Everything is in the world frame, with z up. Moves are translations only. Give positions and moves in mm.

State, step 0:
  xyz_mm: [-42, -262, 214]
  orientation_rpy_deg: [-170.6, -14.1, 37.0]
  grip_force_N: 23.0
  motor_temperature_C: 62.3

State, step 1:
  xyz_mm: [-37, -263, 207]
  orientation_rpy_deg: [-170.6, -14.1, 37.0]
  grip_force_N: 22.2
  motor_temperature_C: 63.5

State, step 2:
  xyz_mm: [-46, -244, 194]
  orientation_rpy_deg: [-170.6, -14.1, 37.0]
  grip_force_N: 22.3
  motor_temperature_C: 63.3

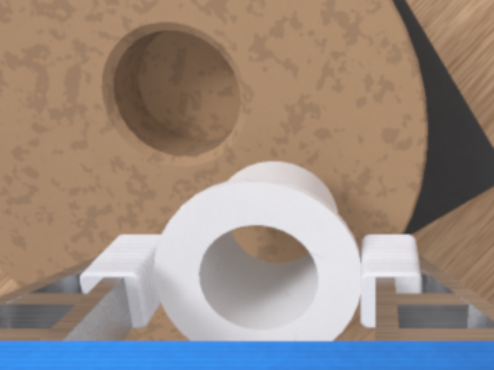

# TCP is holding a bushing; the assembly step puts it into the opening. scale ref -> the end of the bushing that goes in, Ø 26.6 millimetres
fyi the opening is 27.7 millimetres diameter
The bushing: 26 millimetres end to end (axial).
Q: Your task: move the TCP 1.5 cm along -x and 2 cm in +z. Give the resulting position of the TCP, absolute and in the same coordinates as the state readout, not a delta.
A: [-61, -244, 214]
